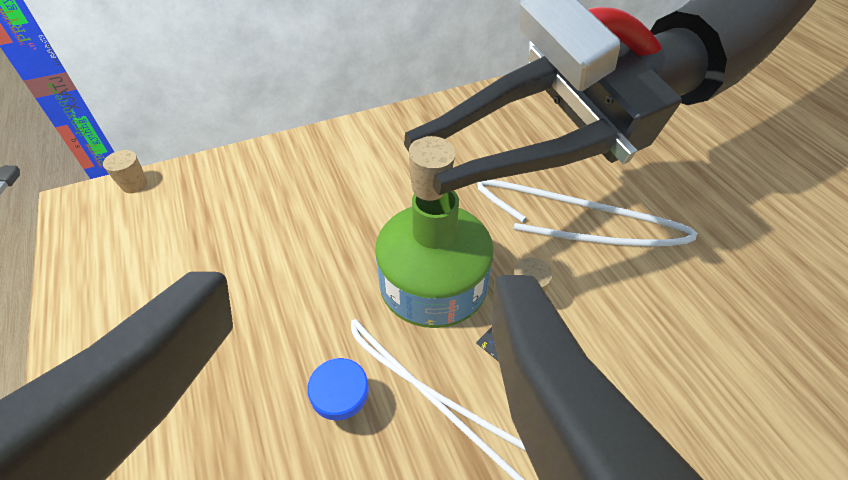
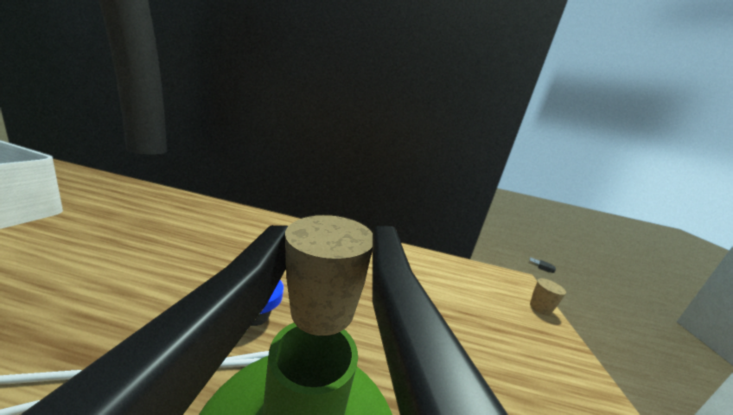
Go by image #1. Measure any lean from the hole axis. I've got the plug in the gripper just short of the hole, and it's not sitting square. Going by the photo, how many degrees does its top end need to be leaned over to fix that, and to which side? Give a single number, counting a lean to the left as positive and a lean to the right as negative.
3°
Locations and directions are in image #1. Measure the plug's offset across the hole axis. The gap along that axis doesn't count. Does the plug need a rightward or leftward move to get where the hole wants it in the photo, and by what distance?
Rightward, 3.8 mm
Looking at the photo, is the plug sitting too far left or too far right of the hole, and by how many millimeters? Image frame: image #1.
Too far left, 3.8 mm
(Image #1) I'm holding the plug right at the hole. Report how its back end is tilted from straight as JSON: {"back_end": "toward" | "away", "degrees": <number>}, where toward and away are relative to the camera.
{"back_end": "toward", "degrees": 2}
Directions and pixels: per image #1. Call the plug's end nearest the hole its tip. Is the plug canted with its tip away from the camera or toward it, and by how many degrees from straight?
Tip away from the camera, 2°
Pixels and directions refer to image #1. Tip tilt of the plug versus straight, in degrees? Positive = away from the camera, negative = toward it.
+2°
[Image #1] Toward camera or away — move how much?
2.2 mm away from the camera.
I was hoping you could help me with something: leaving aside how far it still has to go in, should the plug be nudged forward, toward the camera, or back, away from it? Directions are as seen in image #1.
back
